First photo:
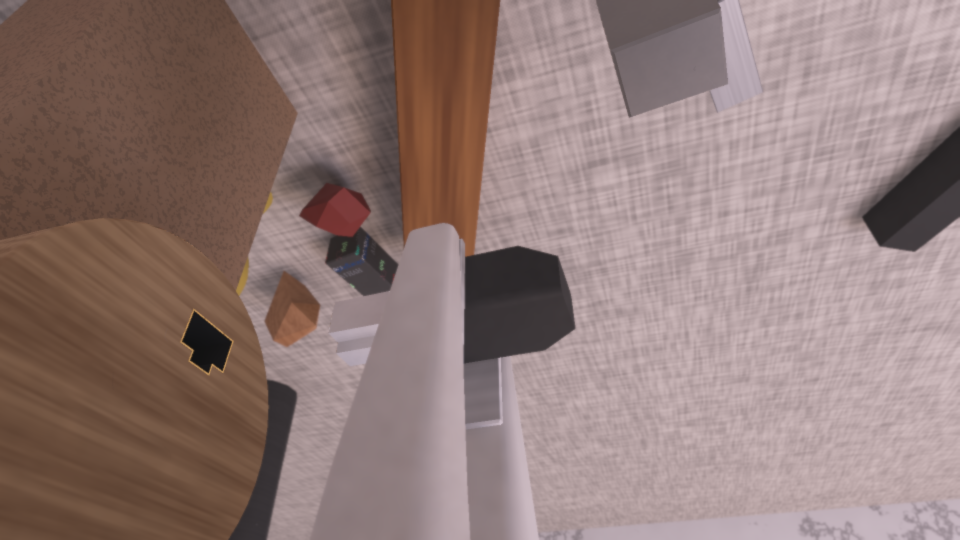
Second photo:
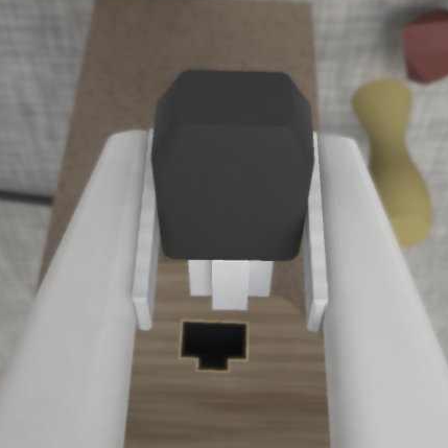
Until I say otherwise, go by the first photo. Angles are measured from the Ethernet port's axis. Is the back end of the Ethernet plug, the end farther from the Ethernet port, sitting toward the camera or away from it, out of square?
Toward the camera
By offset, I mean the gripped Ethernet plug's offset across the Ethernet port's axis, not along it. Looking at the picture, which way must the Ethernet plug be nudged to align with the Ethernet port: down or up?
Up
